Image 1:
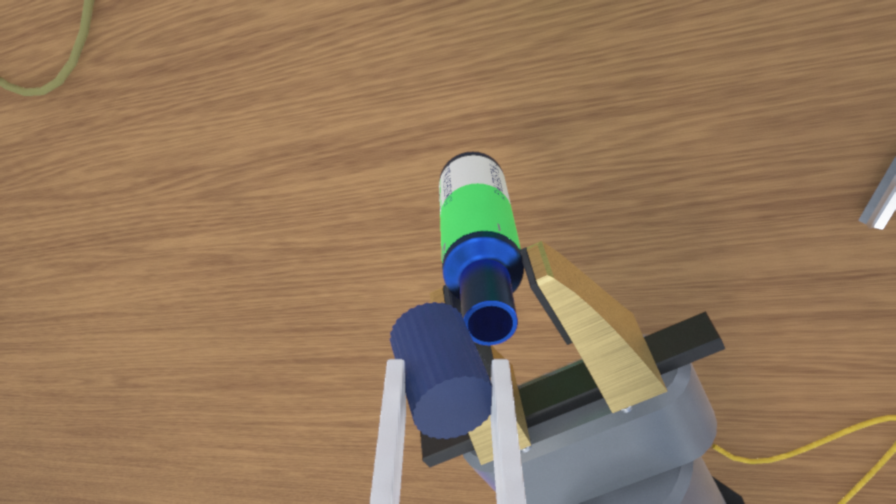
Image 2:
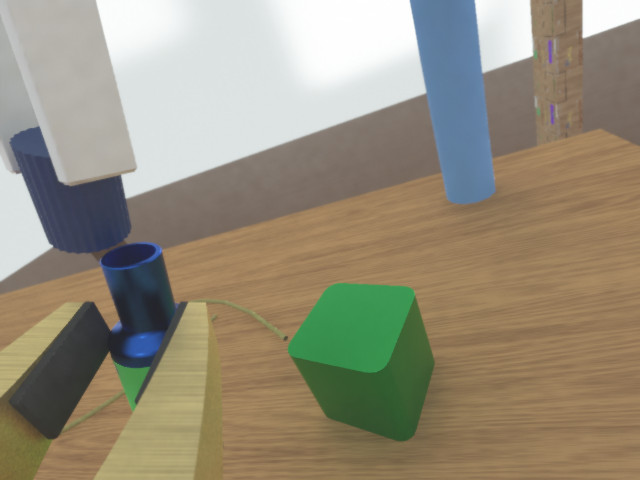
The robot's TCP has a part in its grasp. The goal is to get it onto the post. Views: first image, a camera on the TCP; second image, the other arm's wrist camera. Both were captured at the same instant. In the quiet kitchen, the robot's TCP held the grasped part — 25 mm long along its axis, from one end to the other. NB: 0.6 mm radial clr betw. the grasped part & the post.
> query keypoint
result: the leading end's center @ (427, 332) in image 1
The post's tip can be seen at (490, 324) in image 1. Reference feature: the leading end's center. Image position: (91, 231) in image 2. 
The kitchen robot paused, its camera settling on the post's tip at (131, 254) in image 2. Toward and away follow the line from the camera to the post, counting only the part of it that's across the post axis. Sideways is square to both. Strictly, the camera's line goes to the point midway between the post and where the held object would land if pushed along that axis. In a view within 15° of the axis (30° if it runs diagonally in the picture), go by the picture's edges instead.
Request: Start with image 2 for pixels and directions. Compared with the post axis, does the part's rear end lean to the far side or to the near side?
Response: near side
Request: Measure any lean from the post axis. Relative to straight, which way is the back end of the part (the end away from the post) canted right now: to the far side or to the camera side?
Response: Camera side
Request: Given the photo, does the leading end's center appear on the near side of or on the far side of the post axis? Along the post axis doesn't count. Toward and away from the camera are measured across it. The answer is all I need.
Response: far side
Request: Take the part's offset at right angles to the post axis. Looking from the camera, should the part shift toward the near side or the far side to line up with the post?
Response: Near side
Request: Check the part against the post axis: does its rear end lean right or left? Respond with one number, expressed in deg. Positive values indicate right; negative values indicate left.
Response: +3
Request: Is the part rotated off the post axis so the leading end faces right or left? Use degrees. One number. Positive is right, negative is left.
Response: -3
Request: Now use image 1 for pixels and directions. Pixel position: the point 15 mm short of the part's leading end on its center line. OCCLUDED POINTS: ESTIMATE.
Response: (443, 375)
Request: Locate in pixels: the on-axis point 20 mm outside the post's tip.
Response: (497, 379)
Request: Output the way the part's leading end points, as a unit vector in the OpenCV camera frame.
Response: [-0.26, -0.55, 0.80]
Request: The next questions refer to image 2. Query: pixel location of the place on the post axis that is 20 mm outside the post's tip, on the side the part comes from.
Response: (107, 174)
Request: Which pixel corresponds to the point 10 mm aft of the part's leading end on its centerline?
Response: (82, 198)
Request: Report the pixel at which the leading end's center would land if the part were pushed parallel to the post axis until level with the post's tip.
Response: (94, 240)
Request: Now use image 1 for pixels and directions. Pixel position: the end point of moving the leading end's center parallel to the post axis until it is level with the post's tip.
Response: (427, 325)
